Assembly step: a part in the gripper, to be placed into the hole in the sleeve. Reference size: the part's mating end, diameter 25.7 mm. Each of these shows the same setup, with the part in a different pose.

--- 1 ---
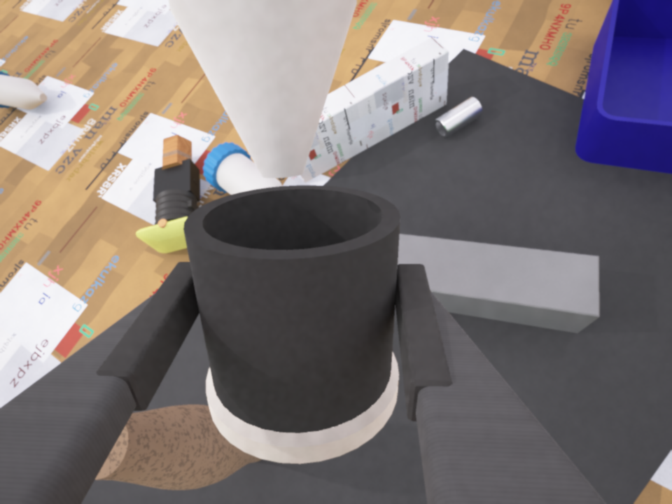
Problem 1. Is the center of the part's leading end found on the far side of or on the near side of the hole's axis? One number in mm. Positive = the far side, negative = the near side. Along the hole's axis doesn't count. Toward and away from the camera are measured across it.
-0.2

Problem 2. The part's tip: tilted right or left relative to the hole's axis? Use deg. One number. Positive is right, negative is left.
2
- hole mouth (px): (293, 213)
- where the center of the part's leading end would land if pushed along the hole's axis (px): (285, 214)
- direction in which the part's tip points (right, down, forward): [0.06, 0.95, 0.32]

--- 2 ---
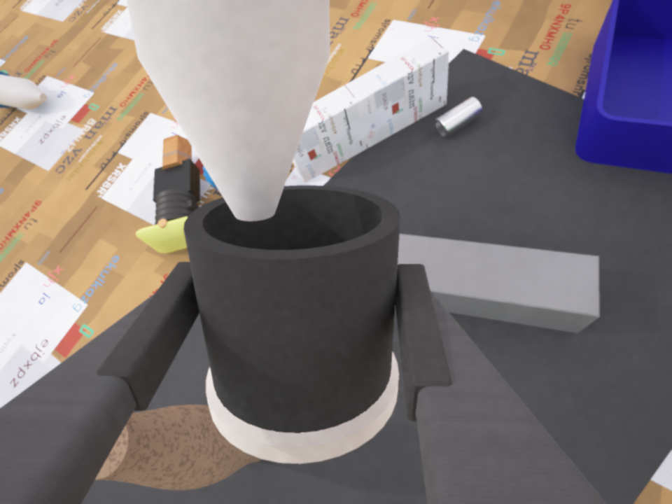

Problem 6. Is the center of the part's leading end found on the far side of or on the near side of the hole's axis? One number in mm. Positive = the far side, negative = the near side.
-0.1

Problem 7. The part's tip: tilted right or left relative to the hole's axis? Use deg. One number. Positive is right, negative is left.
0
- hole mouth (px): (293, 213)
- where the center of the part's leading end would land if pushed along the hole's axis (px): (255, 216)
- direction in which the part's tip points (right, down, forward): [0.02, 0.90, 0.43]

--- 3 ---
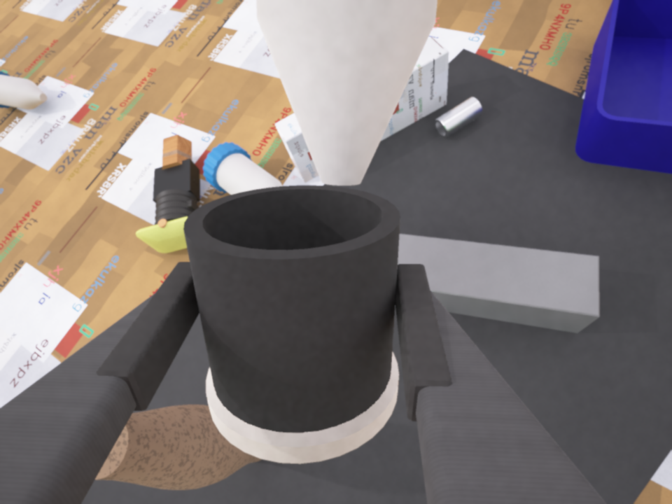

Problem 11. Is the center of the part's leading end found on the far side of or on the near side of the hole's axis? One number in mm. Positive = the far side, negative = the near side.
1.1

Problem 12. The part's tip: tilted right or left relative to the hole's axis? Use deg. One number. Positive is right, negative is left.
-3
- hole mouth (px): (293, 213)
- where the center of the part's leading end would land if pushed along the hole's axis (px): (341, 209)
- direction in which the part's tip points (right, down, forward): [-0.02, 0.95, 0.32]

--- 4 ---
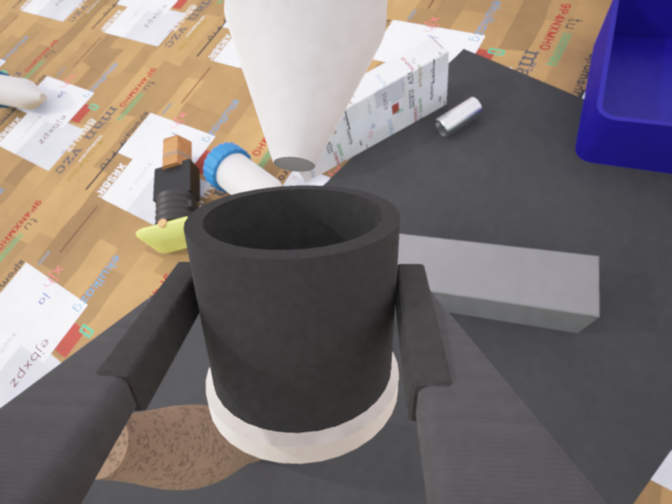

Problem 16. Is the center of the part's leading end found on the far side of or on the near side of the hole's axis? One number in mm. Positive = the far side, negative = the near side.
-1.7

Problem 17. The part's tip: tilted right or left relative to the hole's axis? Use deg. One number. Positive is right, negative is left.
-8
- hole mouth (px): (293, 213)
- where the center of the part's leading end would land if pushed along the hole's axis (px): (297, 216)
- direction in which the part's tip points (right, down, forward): [-0.07, 0.99, -0.13]
